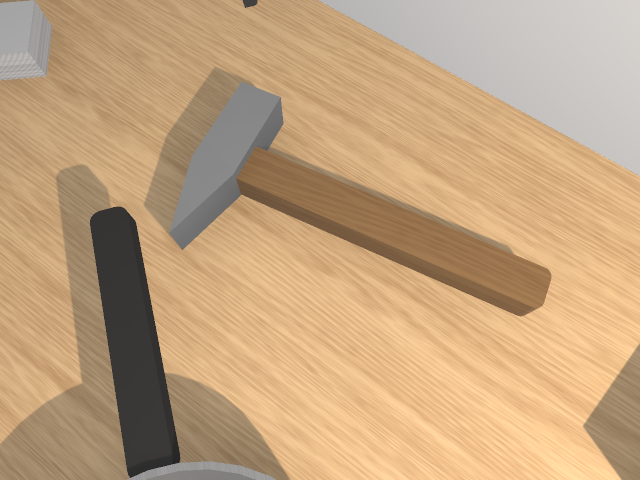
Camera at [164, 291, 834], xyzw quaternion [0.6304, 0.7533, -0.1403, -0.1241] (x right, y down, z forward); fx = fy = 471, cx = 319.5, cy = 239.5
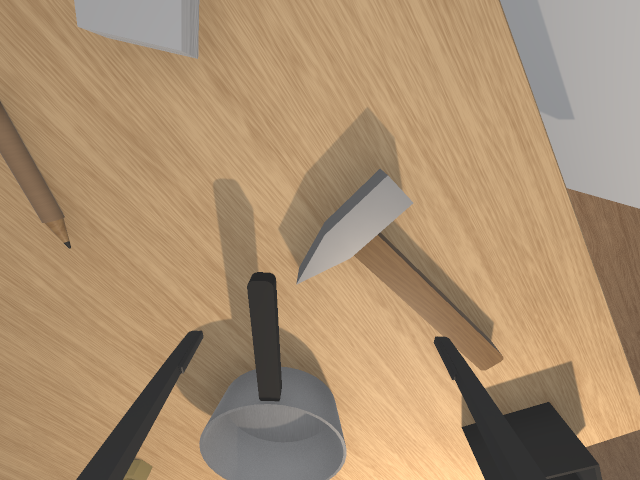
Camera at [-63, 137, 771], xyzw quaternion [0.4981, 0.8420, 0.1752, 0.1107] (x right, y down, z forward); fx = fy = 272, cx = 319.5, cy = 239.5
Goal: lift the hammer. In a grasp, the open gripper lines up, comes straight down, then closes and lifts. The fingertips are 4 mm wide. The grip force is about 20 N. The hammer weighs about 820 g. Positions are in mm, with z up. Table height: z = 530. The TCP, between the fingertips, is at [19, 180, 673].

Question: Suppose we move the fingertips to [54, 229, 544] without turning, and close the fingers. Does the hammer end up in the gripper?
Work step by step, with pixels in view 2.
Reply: Open fingertips: [293, 281] and [403, 284]
Their height above the table: 14 mm
Way in: a finger hits the hammer at [406, 291].
Answer: No.
